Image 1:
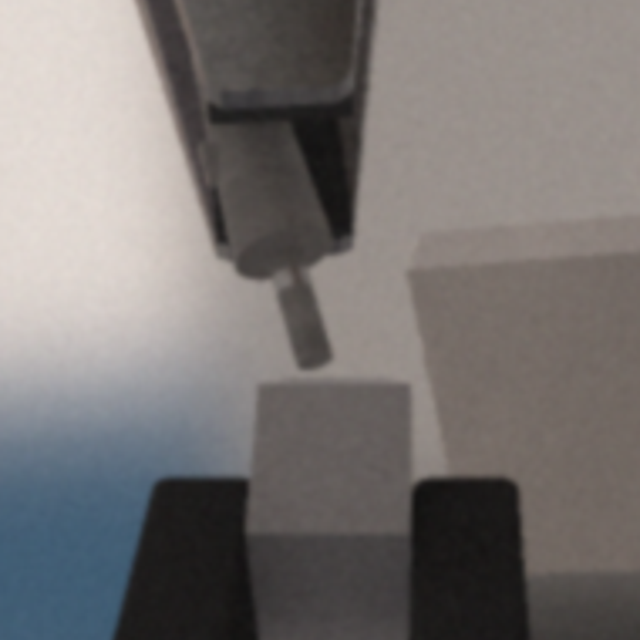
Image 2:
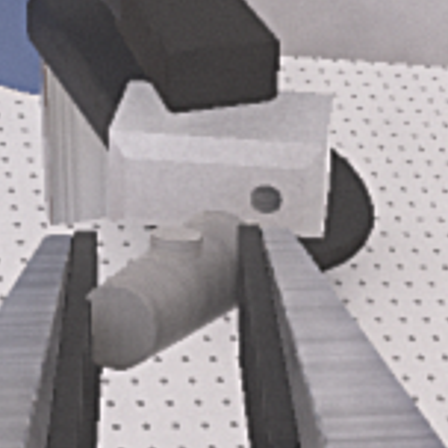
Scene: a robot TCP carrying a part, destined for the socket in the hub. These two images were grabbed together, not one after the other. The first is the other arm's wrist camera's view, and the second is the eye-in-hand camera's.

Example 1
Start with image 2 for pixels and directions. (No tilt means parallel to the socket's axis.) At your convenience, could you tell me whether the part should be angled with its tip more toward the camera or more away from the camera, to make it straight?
Toward
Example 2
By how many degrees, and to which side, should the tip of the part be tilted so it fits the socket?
16° to the left
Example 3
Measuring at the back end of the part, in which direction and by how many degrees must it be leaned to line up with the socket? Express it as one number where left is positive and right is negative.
-16°
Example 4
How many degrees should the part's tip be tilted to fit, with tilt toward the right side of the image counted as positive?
-16°
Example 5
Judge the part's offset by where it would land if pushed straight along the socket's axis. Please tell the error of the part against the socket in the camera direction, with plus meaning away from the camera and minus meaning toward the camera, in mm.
-3 mm
